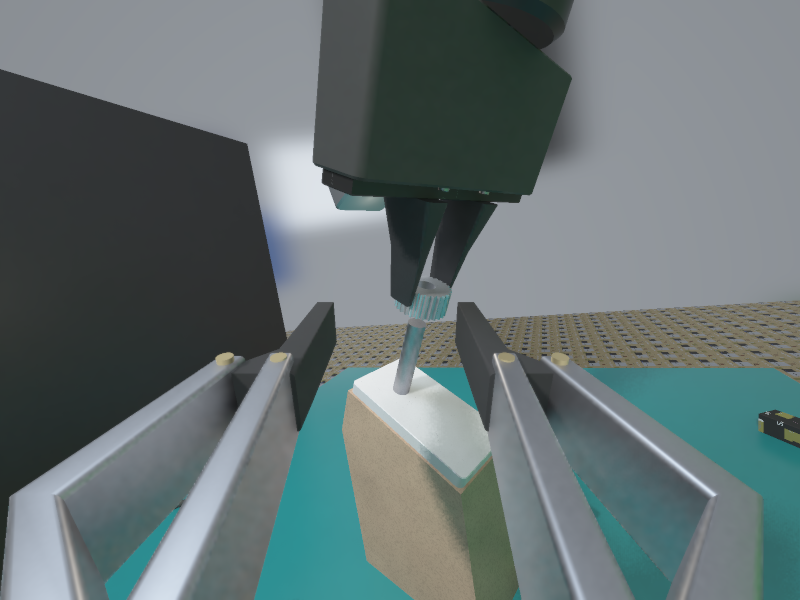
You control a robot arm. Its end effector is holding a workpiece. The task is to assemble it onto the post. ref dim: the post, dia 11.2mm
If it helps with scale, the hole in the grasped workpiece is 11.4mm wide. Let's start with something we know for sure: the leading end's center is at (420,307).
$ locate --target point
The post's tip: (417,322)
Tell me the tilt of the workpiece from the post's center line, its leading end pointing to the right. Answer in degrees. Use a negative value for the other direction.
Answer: 0

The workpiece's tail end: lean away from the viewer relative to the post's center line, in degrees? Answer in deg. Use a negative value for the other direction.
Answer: 0

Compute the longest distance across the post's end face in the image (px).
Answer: 19

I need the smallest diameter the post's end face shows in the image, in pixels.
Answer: 9

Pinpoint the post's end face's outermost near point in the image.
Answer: (416,327)

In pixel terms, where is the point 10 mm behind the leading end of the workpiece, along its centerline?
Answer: (423,291)

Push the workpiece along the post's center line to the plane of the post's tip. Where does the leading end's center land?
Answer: (416,323)

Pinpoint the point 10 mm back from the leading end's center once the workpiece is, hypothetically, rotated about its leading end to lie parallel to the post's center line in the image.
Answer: (423,291)

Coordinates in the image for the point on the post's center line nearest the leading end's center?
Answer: (420,307)
